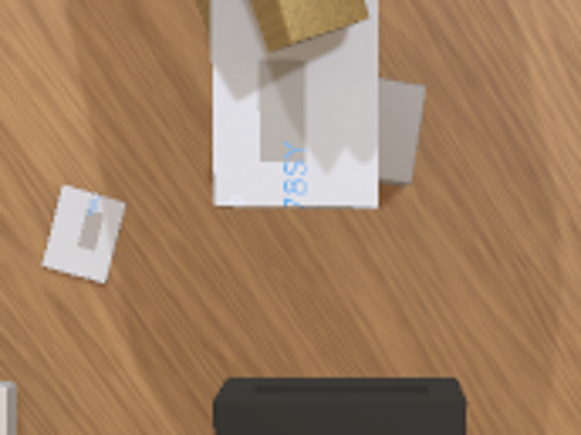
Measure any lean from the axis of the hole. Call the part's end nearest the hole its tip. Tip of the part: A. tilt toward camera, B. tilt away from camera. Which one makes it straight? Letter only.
B

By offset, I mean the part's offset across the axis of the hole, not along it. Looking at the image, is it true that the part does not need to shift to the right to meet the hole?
No

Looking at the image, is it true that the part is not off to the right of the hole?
Yes

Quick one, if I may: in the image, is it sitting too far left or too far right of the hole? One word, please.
left
